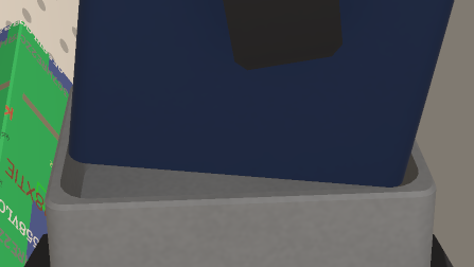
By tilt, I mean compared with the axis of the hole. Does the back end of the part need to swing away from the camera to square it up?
Yes
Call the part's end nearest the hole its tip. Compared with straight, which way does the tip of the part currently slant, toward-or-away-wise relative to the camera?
Away from the camera
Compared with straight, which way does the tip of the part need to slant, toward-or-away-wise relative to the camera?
Toward the camera
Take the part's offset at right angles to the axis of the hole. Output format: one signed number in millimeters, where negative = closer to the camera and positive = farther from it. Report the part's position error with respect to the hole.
-2.2
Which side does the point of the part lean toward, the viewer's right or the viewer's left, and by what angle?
The viewer's left, 8°
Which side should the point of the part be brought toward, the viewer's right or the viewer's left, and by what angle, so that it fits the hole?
The viewer's right, 8°
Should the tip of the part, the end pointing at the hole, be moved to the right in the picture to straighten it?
Yes
